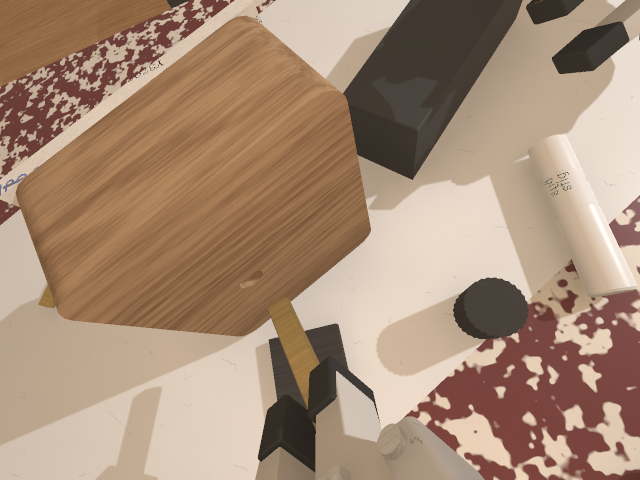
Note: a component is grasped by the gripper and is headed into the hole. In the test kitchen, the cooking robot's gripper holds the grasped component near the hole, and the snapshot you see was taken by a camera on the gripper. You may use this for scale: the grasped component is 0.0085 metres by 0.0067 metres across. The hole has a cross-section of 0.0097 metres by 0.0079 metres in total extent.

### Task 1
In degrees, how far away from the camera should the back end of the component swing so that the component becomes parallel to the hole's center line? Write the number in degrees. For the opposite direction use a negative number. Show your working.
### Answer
If it were straight, the component would be seen about 72° from end-on
It's seen about 53° from end-on
Its back end leans 72 - 53 = 19° towards the camera, so its tip points away from the camera
So: 19
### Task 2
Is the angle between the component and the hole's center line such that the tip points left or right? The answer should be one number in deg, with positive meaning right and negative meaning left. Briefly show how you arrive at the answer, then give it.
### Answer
Tip at (279,305)
20 mm back along its center line: (299,352)
If it were straight, that would be at (311,352)
The difference has a component of 10.2 px left
At about 3.17 px/mm, that's 10.2 / 3.17 = 3.2 mm
Its back end leans asin(3.2 / 20) = 9° that way, so its tip points right
So: 9
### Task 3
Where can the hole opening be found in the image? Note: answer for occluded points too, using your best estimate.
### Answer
(251,279)
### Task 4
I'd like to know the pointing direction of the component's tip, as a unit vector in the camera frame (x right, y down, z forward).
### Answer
[-0.41, -0.60, 0.69]
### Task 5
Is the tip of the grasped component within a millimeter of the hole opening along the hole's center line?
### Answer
No
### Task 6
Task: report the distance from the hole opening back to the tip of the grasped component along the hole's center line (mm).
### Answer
14.3 mm
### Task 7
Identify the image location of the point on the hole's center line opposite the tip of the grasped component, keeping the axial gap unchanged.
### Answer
(272,309)
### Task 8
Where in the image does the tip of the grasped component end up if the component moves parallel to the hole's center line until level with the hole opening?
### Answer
(258,275)
